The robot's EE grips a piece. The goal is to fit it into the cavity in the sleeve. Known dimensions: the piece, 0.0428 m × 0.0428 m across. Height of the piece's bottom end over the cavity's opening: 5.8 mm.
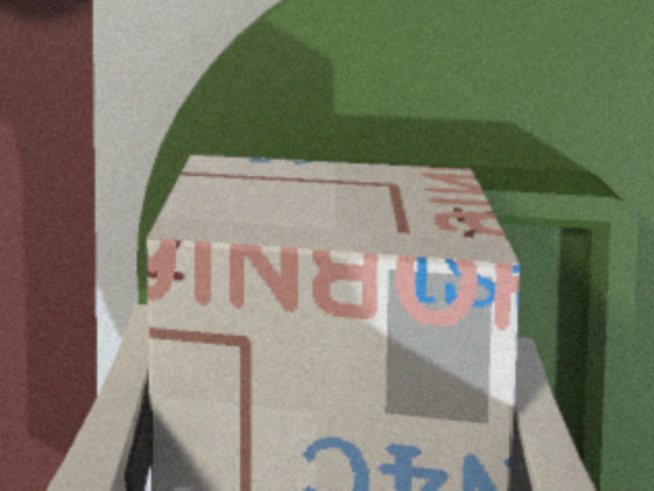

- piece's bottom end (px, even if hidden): (325, 291)
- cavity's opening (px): (437, 362)
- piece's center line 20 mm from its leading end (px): (324, 361)
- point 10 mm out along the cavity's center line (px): (445, 397)
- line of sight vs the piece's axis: 26.4 degrees
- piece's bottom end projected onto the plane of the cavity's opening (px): (325, 276)
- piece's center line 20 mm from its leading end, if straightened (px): (324, 357)
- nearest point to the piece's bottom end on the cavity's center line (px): (441, 382)

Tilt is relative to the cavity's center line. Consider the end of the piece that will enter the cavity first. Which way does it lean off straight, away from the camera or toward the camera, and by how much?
Toward the camera, 1.8°

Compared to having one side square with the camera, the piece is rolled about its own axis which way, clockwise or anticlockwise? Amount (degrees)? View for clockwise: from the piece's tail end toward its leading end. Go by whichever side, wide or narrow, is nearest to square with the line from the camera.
0.0 degrees

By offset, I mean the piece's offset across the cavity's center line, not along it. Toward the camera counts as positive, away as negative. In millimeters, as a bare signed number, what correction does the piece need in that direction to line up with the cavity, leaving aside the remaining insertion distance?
-15.4

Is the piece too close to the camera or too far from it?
Too close
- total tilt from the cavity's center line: 1.8 degrees
